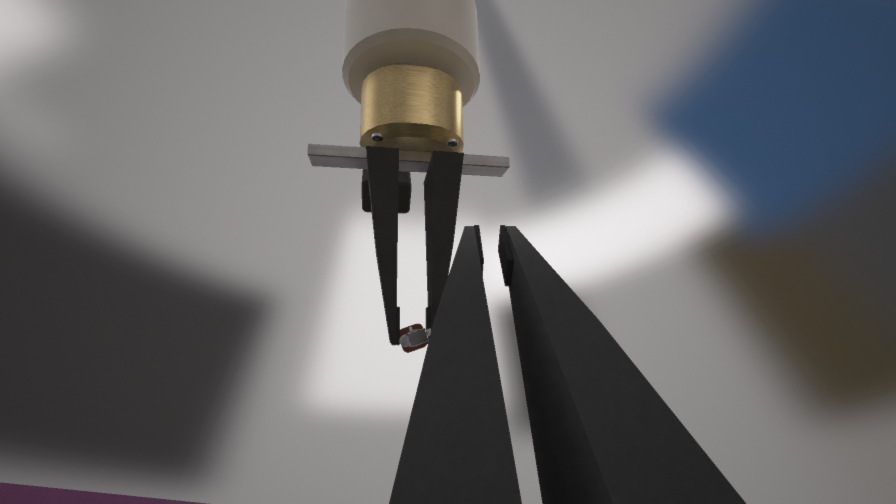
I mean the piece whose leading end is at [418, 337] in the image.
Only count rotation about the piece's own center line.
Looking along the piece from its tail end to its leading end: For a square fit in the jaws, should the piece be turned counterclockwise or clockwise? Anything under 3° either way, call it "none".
Counterclockwise
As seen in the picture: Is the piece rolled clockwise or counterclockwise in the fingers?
Counterclockwise
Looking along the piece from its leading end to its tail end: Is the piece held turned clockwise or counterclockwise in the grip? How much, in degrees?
Counterclockwise, 17°
